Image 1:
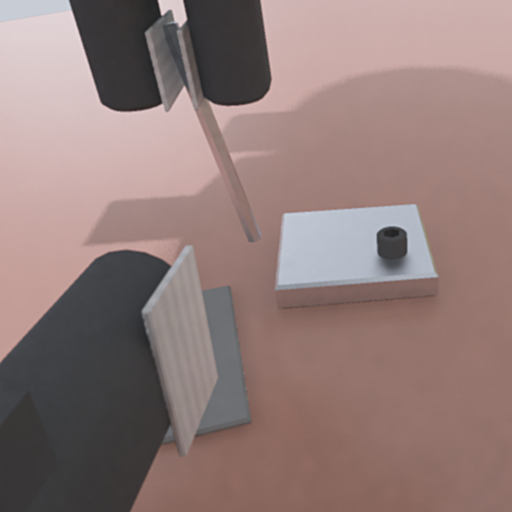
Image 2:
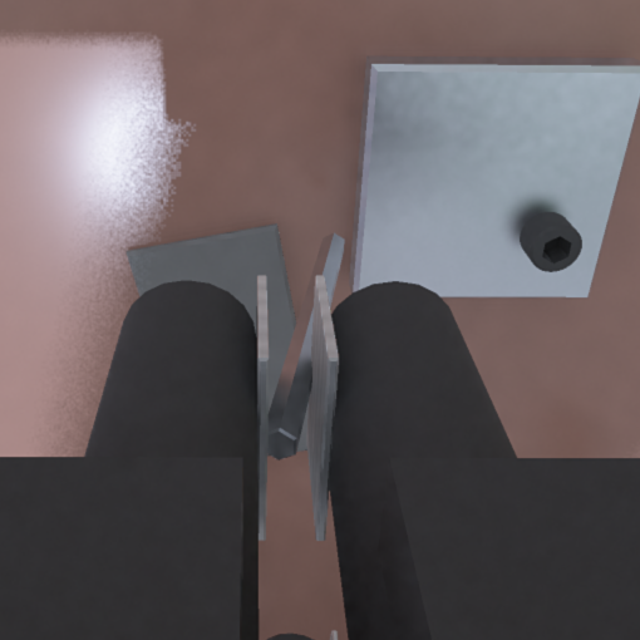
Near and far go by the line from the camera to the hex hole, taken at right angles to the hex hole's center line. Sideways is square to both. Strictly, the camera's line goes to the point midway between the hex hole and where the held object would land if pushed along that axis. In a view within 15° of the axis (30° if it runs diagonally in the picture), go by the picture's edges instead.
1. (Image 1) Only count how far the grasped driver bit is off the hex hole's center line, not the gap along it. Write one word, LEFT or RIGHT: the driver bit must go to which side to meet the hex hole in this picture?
RIGHT

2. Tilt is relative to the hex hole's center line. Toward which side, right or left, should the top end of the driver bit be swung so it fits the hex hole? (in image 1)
right

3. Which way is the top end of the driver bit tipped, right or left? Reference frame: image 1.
It's tipped left.

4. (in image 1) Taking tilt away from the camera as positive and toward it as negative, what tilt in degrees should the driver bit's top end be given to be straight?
-4°

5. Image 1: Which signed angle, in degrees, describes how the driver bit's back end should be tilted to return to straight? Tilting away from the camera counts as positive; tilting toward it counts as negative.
-4°

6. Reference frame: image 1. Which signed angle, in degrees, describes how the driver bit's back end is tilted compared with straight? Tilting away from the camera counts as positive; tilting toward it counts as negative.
+4°
